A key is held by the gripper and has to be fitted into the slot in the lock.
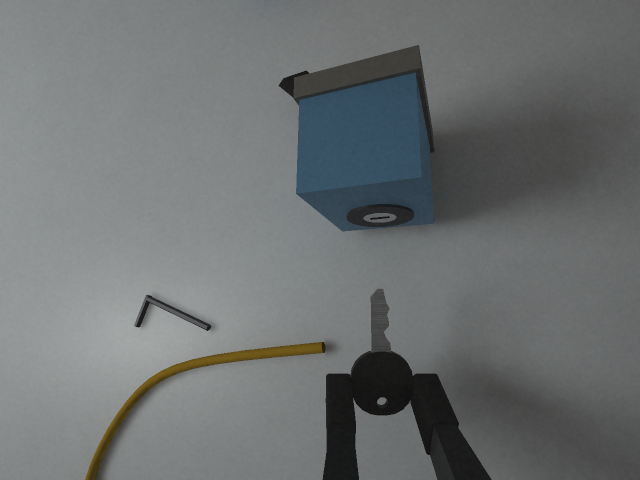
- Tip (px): x=379, y=288
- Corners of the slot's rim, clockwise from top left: x=369, y=217, x=388, y=216, x=390, y=217, x=371, y=219
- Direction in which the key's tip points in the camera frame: [-0.01, -1.00, 0.04]
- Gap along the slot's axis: 29.3 mm
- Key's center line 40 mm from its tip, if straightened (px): x=382, y=404
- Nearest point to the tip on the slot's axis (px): x=381, y=290
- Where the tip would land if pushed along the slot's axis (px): x=378, y=214

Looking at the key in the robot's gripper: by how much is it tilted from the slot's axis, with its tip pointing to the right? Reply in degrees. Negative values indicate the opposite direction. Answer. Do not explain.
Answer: 0

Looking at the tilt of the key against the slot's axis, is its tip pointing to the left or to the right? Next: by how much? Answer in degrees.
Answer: 0°

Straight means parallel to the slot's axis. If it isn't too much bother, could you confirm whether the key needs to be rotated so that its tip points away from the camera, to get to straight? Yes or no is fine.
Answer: Yes

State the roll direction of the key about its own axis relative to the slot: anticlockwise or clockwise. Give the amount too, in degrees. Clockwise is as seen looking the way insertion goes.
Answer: Clockwise, 22°

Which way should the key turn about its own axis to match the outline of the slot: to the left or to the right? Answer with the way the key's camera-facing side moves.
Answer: Left

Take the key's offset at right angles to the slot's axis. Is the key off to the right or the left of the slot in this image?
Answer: The left

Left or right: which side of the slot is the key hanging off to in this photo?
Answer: left
